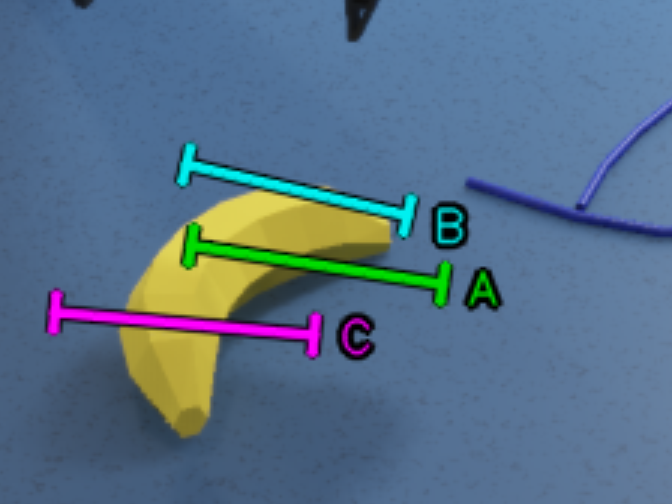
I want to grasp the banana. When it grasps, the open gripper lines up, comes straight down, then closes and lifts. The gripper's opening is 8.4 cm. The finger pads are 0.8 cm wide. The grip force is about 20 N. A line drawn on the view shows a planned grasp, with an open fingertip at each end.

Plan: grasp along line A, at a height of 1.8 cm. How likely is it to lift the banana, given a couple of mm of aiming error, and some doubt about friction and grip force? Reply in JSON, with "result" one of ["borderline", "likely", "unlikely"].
{"result": "unlikely"}
